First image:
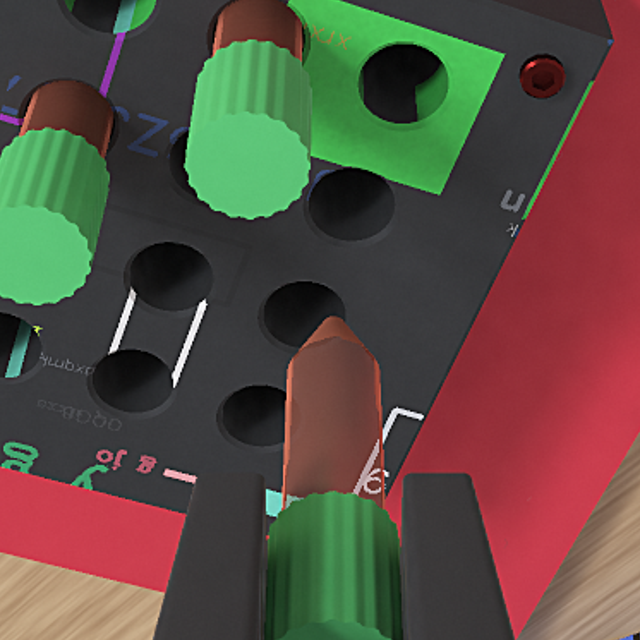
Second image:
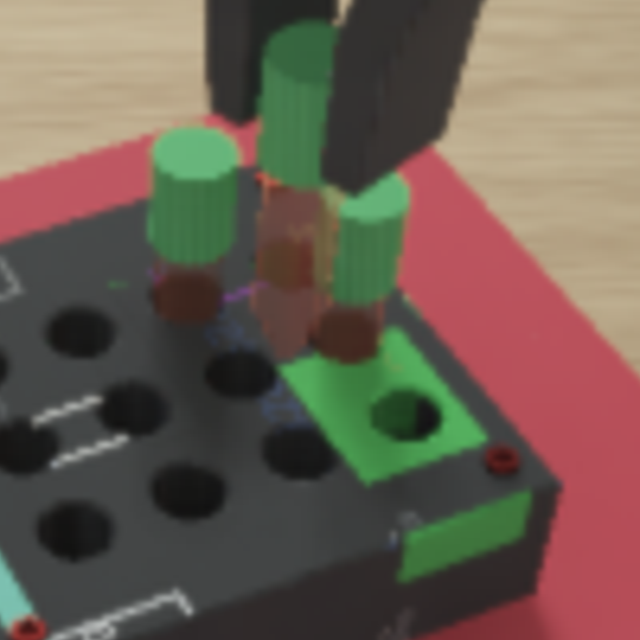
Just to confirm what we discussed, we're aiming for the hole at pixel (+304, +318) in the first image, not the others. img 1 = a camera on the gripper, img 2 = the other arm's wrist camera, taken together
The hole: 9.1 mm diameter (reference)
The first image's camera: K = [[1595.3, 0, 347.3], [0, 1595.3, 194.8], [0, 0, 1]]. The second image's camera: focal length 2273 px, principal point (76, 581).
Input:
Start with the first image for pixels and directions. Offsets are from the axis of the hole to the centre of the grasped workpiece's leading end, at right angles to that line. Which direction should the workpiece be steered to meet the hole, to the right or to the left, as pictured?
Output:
It should be steered to the left.
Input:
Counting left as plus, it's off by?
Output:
-3.0 mm
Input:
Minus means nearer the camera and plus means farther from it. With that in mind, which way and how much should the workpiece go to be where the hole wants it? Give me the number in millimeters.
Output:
+11.8 mm
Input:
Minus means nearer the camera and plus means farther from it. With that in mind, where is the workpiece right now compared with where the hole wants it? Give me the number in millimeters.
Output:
-11.8 mm
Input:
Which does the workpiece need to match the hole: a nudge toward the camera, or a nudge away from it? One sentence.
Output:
It needs a nudge away from the camera.
